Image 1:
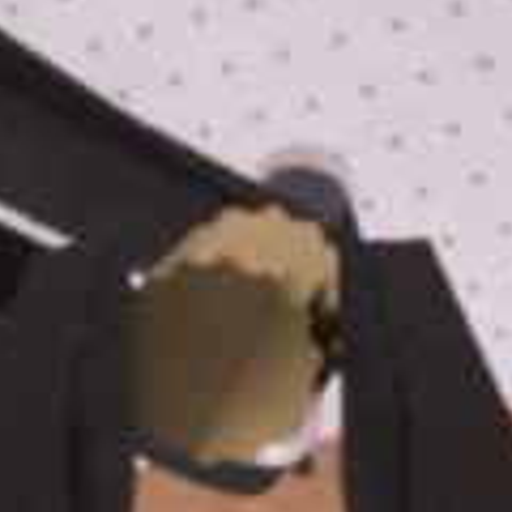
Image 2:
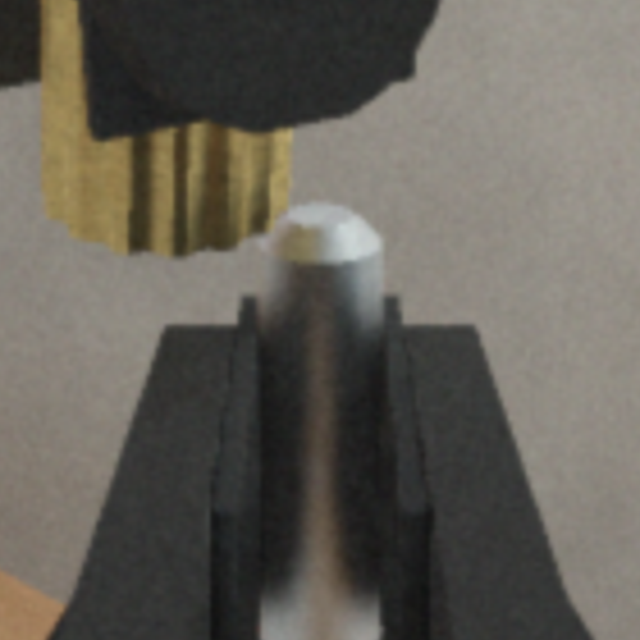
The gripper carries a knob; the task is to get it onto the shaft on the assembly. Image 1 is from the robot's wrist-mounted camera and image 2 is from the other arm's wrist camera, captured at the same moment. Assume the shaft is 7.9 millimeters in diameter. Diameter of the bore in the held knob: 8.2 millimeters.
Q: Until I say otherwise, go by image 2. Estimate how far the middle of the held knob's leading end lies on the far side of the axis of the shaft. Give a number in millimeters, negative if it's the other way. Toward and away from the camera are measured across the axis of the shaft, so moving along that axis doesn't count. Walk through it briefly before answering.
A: Image 2: leading end at (165, 197), shaft at (319, 215)
Image 1: leading end at (262, 302), shaft at (269, 426)
Let g be the gap along the axis, d the offset away from image 2's camera, and s the offset to the right in image 2
s ≈ -9.6 mm
In image 2 it looks 1.0 mm out along the axis: 0.94 g + 0.33 d + 0.01 s = 1.0
In image 1 it looks -1.9 mm across the axis (right is positive): 0.94 d - 0.33 s = -1.9
Solving: g = 3.1 mm, d = -5.4 mm
Answer: -5.4
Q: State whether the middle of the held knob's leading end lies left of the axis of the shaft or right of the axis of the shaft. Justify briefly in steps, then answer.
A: Leading end at (165, 197), shaft at (319, 215)
Gap along the axis ≈ 3.1 mm
Pushed straight on, it lands at (166, 246)
Its miss has a component of 154.0 px left
Scale that way ≈ 16.12 px/mm
Offset = 154.0 / 16.12 = 9.6 mm
Answer: Left
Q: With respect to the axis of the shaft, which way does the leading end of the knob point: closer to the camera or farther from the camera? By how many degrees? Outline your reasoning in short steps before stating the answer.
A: If it were straight, the knob would be seen about 71° from end-on
It's seen about 62° from end-on
Its tail end leans 71 - 62 = 9° closer to the camera, so its leading end points farther from the camera
Answer: 9° farther
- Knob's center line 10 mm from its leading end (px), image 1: (232, 340)
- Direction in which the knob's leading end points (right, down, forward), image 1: [0.22, -0.13, 0.97]
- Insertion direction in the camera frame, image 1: [0.06, -0.17, 0.98]
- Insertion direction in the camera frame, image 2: [0.00, 0.97, 0.26]
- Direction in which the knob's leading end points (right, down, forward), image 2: [-0.05, 0.91, 0.41]
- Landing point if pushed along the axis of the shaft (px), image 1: (264, 290)
